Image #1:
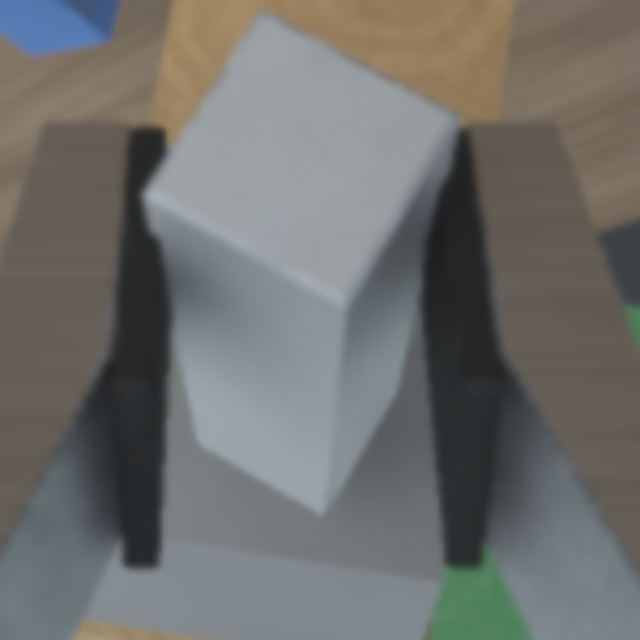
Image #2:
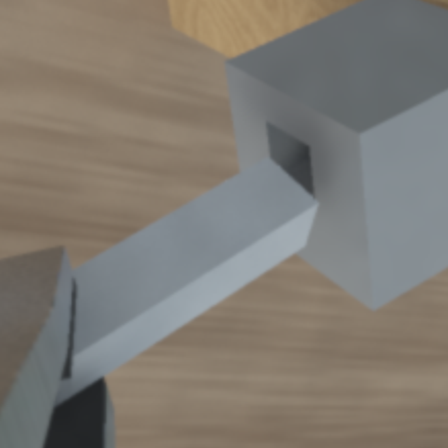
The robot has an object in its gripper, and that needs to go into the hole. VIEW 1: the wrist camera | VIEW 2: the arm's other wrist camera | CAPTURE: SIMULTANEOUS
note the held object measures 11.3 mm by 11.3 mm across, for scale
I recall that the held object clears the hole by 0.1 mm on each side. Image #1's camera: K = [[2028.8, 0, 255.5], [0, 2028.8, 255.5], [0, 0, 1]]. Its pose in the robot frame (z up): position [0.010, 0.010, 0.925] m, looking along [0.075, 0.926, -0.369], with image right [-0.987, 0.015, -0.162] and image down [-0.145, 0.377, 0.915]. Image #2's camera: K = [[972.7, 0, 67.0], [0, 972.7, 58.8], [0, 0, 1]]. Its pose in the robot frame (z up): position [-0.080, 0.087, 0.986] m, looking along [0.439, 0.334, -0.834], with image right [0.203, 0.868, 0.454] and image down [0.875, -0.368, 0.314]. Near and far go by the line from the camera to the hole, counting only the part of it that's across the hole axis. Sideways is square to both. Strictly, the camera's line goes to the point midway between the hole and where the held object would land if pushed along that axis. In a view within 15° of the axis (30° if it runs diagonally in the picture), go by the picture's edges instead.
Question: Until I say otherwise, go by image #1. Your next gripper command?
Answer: Tilt the object's tail end 6° farther from the camera, pivoting on its tip. Turn it 21° counterclockwise, as seen from its tail end. Shift the object 0.5 mm right and 9.2 mm farther from the camera. Then push it straight in.

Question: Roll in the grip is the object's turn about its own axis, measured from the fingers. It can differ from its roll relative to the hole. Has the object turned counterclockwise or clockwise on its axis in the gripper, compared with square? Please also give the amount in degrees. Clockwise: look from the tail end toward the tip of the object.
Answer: 30° clockwise
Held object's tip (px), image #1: (297, 419)
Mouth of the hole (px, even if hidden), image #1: (307, 342)
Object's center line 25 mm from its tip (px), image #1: (299, 343)
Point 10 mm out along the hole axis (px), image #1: (310, 300)
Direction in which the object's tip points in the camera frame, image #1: [0.02, 0.28, 0.96]
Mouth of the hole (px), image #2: (290, 161)
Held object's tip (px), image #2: (288, 200)
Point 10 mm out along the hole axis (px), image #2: (243, 184)
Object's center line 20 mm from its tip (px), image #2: (193, 258)
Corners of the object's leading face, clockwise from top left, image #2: (269, 155), (320, 201), (306, 245), (258, 199)
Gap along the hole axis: 7.8 mm
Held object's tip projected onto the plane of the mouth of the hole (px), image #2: (325, 181)
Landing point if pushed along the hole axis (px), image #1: (296, 447)

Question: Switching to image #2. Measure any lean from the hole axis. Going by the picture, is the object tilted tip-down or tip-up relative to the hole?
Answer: tip-up

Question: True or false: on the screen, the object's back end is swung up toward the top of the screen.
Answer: False
